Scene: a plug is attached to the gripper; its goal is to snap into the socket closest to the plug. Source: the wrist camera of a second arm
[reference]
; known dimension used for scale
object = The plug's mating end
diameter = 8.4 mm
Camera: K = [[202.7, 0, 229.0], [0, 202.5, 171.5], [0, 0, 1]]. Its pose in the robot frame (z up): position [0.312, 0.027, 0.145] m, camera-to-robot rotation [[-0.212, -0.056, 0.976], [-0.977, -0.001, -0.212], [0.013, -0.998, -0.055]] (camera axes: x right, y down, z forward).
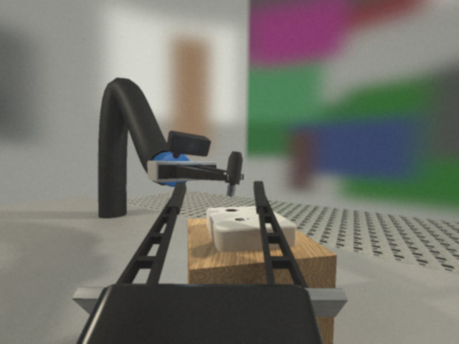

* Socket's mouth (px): [231, 210]
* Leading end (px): [230, 197]
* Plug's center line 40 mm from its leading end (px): [235, 158]
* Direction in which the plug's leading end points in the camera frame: [-0.15, 0.99, -0.04]
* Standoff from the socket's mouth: 13 mm
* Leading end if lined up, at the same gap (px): [231, 197]
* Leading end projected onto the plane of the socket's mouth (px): [229, 209]
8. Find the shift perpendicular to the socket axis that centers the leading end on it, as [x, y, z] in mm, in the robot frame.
[-2.5, -0.9, 0.0]
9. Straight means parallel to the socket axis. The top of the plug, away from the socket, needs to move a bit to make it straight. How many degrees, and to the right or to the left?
8° to the left
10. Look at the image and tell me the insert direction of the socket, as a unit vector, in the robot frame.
[0.00, 0.00, -1.00]
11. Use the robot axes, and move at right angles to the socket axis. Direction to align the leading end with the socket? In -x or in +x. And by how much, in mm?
Can't tell exactly from this view: probably between 6 mm -x and 7 mm +x. I'd look again from closer, or from another side.
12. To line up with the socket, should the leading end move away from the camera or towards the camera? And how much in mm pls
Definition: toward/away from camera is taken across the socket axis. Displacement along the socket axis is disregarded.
Hard to tell from this view: probably between 12 mm towards and 5 mm away. A closer look or another angle would help.
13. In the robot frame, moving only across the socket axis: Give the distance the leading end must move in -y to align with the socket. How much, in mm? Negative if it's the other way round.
1
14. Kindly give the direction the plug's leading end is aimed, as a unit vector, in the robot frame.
[-0.06, 0.15, -0.99]
